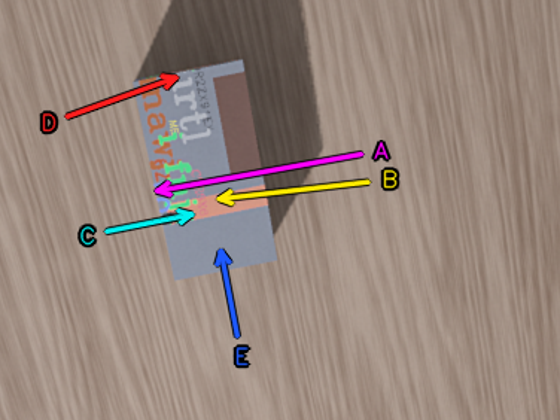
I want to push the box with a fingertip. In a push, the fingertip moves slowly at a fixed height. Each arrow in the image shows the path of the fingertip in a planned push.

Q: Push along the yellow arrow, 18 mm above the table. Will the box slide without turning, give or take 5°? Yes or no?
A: No
